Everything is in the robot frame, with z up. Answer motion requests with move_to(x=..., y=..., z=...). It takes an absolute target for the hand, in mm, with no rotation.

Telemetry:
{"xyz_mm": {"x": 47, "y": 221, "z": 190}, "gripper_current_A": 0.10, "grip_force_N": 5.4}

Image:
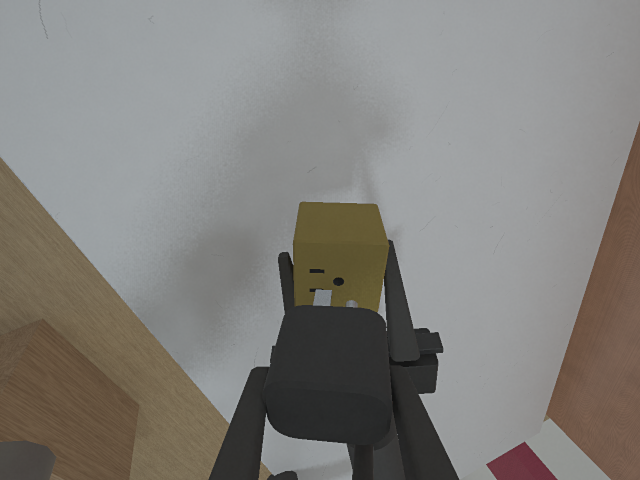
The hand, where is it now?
{"x": 47, "y": 221, "z": 190}
